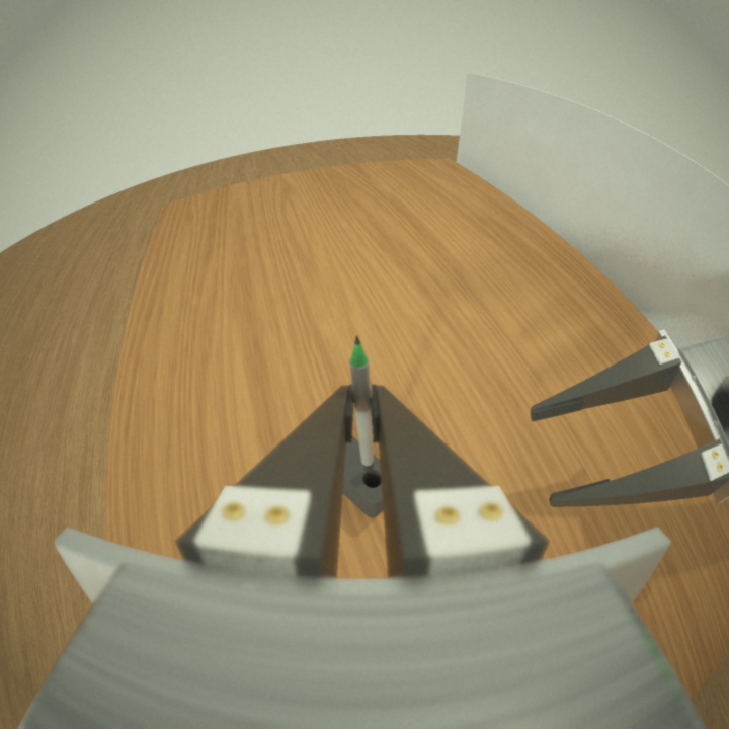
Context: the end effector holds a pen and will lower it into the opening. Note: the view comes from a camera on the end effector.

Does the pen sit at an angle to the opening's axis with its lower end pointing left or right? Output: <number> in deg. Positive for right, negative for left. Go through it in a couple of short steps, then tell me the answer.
Lower end at [367, 467]
50 mm back along its center line: [365, 432]
If it were straight, that would be at [369, 432]
The difference has a component of 4.2 px left
At about 1.91 px/mm, that's 4.2 / 1.91 = 2.2 mm
Its rear end leans asin(2.2 / 50) = 3° that way, so its lower end points right
So: 3
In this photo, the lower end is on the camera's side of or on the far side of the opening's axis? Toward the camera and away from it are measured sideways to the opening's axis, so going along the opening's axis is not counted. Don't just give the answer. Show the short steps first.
Lower end at [367, 467], opening at [372, 478]
Gap along the axis ≈ 10.2 mm
Pushed straight in, it lands at [367, 472]
Its miss has a component of 6.1 px away from the camera
Scale that way ≈ 1.37 px/mm
Offset = 6.1 / 1.37 = 4.5 mm
So: far side
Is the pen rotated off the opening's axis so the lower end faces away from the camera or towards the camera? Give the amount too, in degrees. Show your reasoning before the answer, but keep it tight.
Lower end at [367, 467]
50 mm back along its center line: [365, 432]
If it were straight, that would be at [369, 432]
The difference has a component of 0.5 px towards the camera
At about 1.69 px/mm, that's 0.5 / 1.69 = 0.3 mm
Its rear end leans asin(0.3 / 50) = 0° that way
So: 0 deg
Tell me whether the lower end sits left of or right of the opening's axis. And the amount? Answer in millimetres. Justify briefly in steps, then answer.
Lower end at [367, 467], opening at [372, 478]
Gap along the axis ≈ 10.2 mm
Pushed straight in, it lands at [367, 472]
Its miss has a component of 5.1 px left
Scale that way ≈ 1.48 px/mm
Offset = 5.1 / 1.48 = 3.4 mm
So: 3.4 mm left
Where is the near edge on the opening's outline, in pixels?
[371, 488]
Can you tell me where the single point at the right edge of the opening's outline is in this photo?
[382, 479]
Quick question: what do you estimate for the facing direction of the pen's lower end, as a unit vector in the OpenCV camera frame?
[0.04, 0.62, 0.79]
